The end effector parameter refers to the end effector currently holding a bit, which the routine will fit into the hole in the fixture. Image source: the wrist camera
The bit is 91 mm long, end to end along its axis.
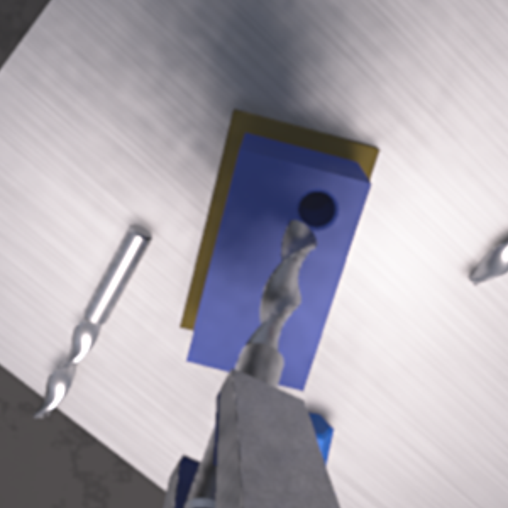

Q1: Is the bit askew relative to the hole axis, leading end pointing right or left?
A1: right

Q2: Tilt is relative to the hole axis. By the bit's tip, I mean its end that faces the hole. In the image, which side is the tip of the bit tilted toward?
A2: Right

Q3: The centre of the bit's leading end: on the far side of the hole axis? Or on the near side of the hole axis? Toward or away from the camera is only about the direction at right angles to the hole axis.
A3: far side

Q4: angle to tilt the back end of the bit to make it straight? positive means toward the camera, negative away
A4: +16°

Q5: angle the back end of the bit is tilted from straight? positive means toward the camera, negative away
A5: -16°
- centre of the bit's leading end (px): [303, 231]
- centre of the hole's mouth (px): [317, 210]
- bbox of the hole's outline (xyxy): [298, 191, 336, 228]
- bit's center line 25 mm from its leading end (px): [285, 286]
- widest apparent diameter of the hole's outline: 38 px
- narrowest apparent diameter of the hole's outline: 36 px
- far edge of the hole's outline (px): [320, 227]
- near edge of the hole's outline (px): [314, 192]
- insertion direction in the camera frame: [0.06, -0.32, 0.95]

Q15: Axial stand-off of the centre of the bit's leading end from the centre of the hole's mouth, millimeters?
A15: Unclear from nearly end-on: about 0 to 20 mm. A look from the side would settle it.
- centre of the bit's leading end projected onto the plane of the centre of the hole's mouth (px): [301, 221]
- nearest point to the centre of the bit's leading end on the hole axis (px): [319, 219]
